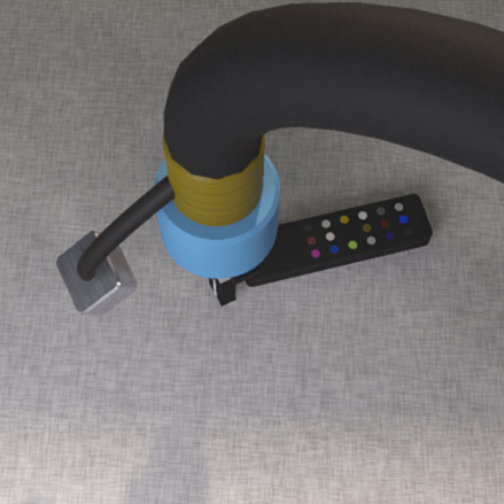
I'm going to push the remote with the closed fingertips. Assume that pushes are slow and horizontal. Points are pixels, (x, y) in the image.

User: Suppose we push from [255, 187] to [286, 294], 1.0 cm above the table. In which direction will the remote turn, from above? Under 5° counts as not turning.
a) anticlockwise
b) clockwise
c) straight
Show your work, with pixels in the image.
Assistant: In the image, it goes mostly down.
The center of mass is at [333, 239].
The push's line passes left of the center of mass.
Pushing down, left of the center of mass, turns it counterclockwise.
Answer: a
